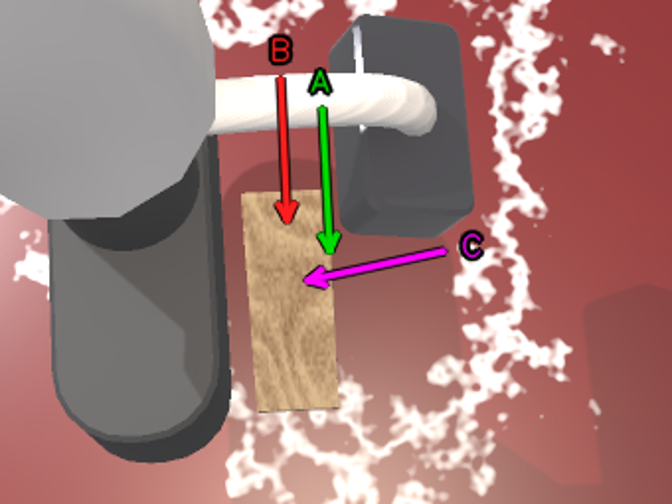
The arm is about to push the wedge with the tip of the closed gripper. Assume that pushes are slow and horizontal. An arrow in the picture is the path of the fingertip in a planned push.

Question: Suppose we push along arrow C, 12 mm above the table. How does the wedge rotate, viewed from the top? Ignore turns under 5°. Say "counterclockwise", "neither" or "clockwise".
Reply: neither
